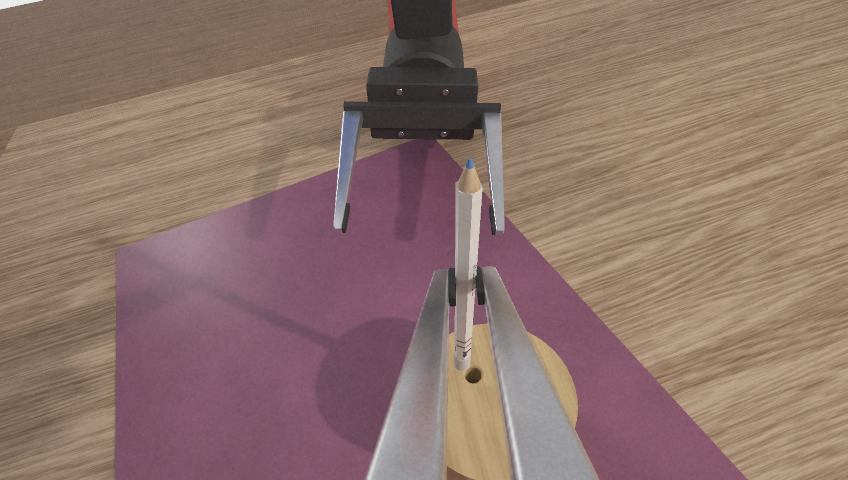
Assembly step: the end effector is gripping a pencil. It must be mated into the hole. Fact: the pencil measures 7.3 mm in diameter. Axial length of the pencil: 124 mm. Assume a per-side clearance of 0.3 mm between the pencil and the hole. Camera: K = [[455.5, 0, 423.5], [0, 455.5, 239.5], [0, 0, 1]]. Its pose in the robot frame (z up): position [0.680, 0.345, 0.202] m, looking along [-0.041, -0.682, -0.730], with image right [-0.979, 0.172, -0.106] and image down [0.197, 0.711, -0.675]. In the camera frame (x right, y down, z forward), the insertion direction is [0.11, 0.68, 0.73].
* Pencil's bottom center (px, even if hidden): [462, 364]
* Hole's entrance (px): [473, 374]
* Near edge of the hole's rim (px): [473, 382]
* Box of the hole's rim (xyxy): [464, 366, 481, 382]
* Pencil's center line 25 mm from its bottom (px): [463, 339]
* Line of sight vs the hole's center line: 26°
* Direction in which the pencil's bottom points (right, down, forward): [0.05, 0.63, 0.78]
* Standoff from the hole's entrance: 7.0 mm
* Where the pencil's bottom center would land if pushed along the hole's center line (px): [462, 371]

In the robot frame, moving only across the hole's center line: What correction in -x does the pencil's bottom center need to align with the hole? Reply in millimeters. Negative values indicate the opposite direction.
4.4

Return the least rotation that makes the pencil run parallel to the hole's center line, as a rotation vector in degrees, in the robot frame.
[4, 3, 0]

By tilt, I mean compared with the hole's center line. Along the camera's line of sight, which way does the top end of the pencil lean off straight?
Toward the camera

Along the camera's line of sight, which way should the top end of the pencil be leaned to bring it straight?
Away from the camera

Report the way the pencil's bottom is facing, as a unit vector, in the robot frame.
[0.04, -0.08, -1.00]

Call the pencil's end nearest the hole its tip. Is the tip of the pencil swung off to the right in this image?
No.

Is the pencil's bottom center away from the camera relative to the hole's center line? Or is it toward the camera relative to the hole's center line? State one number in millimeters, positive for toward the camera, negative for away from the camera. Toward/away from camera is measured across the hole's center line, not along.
-1.7

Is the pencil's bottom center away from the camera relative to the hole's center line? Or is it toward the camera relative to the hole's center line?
Away

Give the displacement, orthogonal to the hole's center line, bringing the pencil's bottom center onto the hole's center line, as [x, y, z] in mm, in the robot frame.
[-4.4, 2.5, 0.0]
